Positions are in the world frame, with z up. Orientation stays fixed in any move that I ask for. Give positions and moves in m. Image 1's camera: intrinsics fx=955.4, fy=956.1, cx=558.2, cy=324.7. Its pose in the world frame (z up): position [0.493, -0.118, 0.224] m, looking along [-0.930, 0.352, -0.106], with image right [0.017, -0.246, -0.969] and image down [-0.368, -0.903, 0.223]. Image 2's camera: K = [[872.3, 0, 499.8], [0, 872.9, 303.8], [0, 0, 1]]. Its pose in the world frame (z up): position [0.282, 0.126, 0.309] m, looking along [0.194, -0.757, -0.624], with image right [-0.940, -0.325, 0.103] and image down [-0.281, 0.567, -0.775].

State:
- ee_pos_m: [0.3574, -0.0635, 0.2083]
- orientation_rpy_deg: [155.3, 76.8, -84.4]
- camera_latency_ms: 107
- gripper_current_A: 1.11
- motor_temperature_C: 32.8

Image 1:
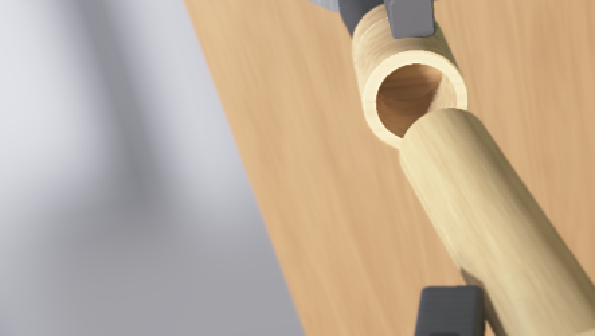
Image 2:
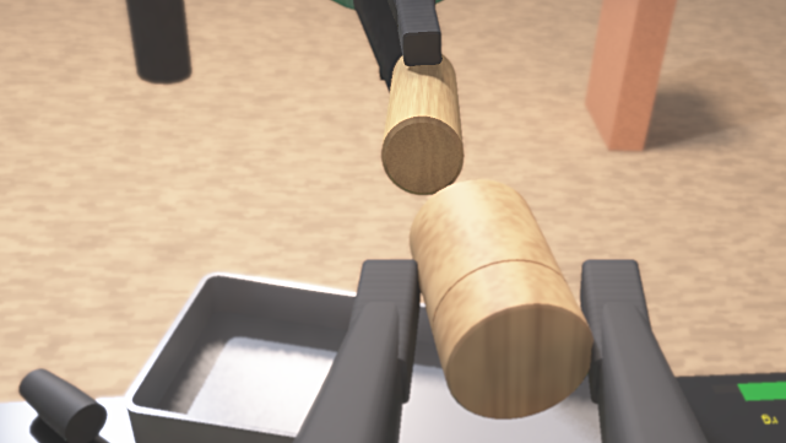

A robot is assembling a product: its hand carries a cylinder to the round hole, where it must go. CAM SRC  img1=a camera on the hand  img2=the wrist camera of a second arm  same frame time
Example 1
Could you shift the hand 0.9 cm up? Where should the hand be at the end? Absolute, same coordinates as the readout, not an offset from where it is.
[0.3574, -0.0635, 0.2173]
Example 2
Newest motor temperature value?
32.8 C
